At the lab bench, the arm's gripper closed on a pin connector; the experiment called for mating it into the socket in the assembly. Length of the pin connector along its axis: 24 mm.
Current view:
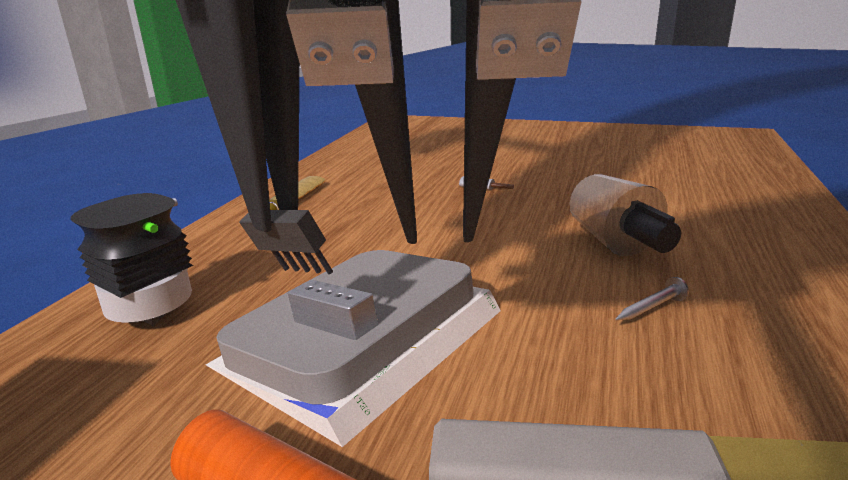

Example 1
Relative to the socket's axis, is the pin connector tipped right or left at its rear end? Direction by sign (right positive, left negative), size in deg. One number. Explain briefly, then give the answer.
Leading end at [307, 270]
20 mm back along its center line: [277, 224]
If it were straight, that would be at [295, 213]
The difference has a component of 18.9 px left
At about 3.24 px/mm, that's 18.9 / 3.24 = 5.8 mm
Its rear end leans asin(5.8 / 20) = 17° that way, so its leading end points right
So: -17
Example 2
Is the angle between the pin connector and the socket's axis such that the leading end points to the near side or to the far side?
far side
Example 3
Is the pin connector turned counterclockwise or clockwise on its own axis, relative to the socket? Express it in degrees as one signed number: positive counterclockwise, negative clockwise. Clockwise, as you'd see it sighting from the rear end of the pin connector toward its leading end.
+6
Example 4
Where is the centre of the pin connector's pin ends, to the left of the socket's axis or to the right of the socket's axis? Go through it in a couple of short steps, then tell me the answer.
Leading end at [307, 270], socket at [328, 292]
Gap along the axis ≈ 12.1 mm
Pushed straight in, it lands at [315, 302]
Its miss has a component of 15.4 px left
Scale that way ≈ 2.95 px/mm
Offset = 15.4 / 2.95 = 5.2 mm
So: left
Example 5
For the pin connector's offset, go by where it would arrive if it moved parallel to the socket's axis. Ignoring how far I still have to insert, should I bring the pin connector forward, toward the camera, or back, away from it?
I should bring it back.
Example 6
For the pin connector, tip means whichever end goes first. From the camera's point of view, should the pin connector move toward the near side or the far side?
Toward the far side.
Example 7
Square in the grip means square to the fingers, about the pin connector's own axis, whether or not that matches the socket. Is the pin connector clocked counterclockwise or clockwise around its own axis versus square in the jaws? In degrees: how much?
counterclockwise, 5 degrees
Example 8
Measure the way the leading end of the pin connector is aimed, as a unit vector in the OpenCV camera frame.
[0.36, 0.75, 0.56]
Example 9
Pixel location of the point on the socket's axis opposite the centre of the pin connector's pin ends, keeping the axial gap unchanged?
[322, 261]
